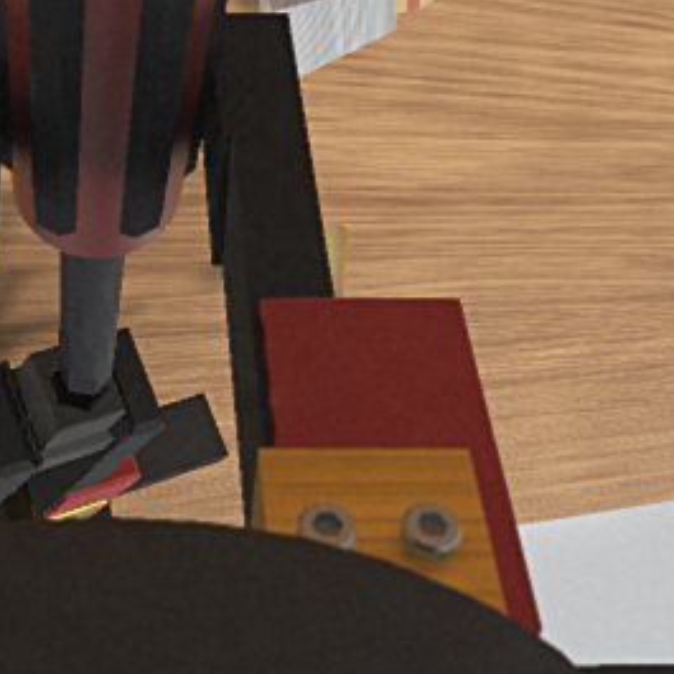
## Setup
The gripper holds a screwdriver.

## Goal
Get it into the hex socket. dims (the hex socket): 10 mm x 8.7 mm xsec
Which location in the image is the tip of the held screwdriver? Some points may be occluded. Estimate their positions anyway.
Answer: (85, 372)
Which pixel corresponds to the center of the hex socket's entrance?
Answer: (77, 381)
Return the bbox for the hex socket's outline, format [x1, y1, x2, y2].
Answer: [51, 355, 104, 408]
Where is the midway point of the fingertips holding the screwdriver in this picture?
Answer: (102, 71)
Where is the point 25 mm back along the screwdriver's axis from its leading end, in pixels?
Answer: (88, 318)
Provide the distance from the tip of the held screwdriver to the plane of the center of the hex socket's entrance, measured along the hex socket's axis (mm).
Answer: 6
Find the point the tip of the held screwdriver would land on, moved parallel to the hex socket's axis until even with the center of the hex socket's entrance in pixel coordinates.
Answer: (76, 382)
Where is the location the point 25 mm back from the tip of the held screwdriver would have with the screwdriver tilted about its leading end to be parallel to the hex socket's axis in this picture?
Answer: (127, 322)
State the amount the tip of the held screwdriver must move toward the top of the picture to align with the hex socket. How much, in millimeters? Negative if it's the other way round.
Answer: 0
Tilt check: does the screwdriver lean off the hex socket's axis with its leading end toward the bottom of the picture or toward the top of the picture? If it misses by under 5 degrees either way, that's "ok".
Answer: ok
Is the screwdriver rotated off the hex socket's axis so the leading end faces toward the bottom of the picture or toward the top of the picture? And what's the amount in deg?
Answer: 1 degree down
